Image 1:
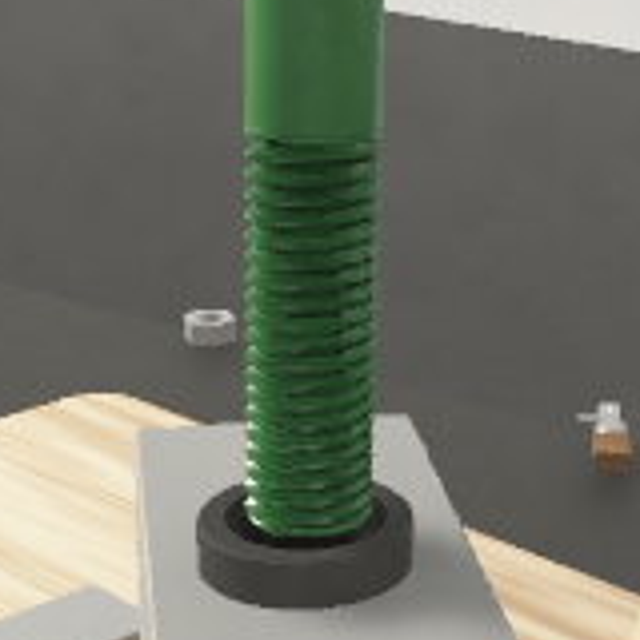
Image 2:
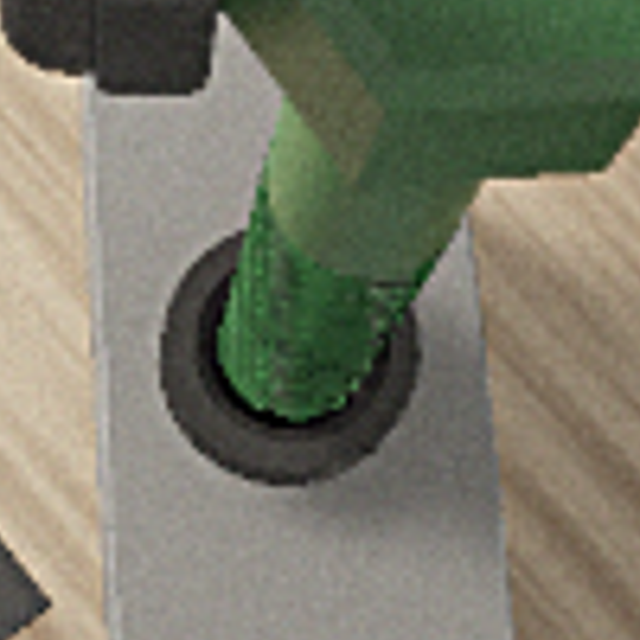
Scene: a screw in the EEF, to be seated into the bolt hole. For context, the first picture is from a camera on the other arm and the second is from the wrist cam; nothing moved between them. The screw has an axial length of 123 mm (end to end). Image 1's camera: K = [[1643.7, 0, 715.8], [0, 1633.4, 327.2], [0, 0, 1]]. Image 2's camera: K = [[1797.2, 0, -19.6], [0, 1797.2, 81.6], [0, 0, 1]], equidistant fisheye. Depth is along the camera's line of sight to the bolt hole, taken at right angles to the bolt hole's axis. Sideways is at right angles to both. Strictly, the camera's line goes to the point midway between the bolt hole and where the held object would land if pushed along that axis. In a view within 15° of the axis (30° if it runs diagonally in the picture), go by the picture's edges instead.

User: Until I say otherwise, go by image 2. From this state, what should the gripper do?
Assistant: It's lined up and straight, so guide it straight in.
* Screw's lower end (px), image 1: (309, 513)
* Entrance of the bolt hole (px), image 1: (307, 514)
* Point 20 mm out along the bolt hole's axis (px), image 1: (308, 398)
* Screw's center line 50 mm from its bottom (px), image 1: (312, 212)
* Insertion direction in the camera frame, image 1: [-0.09, 0.94, 0.32]
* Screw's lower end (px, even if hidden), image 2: (295, 345)
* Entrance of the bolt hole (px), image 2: (292, 345)
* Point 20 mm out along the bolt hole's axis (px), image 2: (310, 303)
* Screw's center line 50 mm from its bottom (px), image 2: (348, 223)
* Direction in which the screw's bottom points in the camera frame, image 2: [0.06, 0.39, 0.92]
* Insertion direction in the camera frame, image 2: [0.06, 0.39, 0.92]
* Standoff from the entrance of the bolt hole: 0.2 mm
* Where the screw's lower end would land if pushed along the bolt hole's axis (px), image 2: (295, 345)
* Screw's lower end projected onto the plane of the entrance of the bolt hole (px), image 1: (309, 514)
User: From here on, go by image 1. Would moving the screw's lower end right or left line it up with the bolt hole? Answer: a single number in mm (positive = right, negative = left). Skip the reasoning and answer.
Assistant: -0.4
